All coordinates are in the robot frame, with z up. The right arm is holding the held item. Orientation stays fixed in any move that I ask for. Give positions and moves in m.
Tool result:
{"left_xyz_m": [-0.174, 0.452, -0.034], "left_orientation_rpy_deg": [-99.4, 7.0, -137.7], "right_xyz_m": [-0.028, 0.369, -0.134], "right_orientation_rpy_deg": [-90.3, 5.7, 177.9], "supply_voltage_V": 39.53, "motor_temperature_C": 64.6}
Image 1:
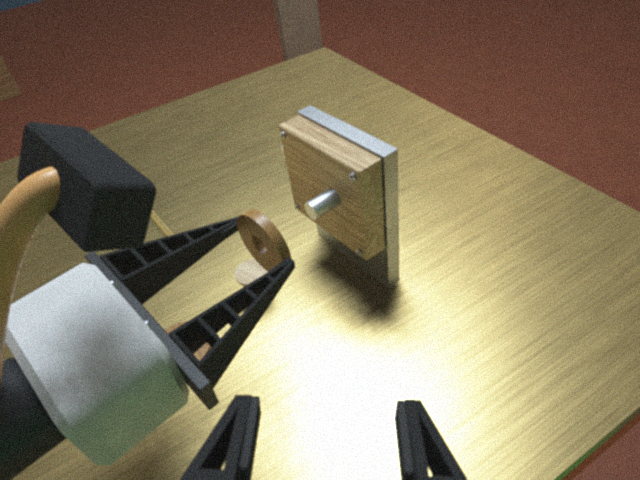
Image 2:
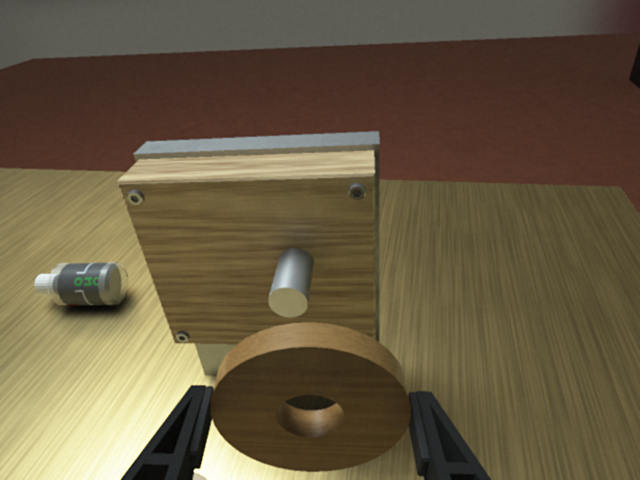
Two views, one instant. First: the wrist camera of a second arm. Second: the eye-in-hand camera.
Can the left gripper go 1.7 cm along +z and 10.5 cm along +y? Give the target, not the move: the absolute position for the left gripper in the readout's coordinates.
[-0.174, 0.557, -0.017]
